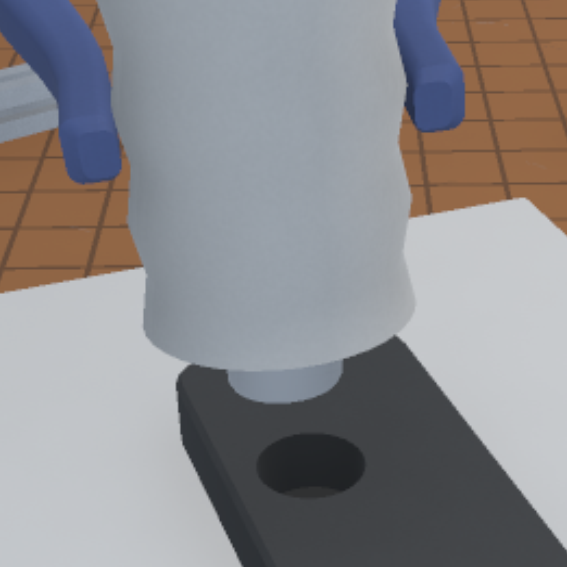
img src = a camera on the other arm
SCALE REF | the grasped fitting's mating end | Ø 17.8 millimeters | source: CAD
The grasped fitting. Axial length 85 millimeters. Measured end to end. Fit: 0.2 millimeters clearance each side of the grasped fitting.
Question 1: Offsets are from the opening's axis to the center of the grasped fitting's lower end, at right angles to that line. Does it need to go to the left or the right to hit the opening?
right

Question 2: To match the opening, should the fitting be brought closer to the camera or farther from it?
Farther

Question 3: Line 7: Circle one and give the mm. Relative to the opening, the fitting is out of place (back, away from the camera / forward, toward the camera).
Forward, toward the camera, 4.3 mm

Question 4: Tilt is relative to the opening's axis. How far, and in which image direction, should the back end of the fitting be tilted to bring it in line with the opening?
3° to the right

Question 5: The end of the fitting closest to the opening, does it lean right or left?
It leans right.

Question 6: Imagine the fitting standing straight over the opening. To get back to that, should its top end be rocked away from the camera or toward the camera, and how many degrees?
Toward the camera, 6 degrees.
